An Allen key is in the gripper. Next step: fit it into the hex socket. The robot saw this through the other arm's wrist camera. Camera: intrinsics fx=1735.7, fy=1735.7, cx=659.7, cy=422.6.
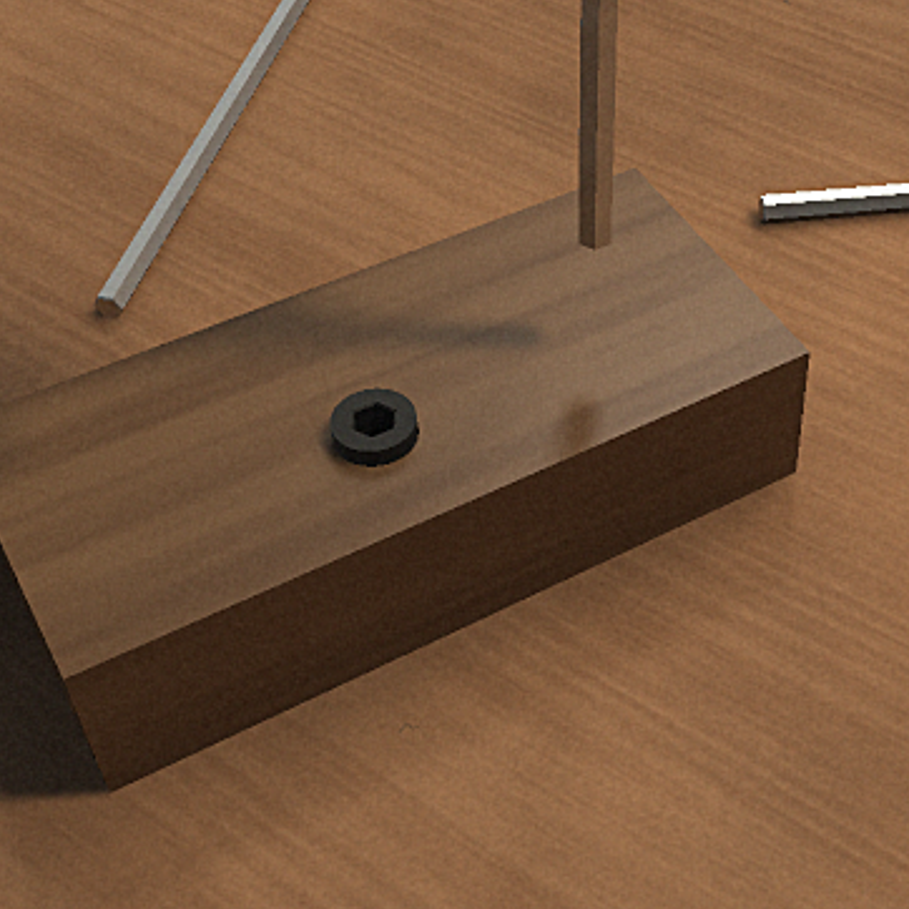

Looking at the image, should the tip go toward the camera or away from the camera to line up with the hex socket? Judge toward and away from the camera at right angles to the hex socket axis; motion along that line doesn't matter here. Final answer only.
toward
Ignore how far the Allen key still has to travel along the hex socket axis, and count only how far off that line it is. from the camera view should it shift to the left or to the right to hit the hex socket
to the left
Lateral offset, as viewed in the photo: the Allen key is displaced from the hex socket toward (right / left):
Right
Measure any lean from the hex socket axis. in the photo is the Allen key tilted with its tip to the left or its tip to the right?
left
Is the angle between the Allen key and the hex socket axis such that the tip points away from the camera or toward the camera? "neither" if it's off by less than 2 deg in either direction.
neither
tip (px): (594, 239)
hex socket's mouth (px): (373, 419)
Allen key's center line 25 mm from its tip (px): (598, 36)
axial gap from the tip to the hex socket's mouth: 12 mm
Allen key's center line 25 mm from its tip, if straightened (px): (591, 38)
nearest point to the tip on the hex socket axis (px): (361, 338)
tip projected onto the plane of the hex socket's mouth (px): (595, 320)
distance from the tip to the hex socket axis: 27 mm
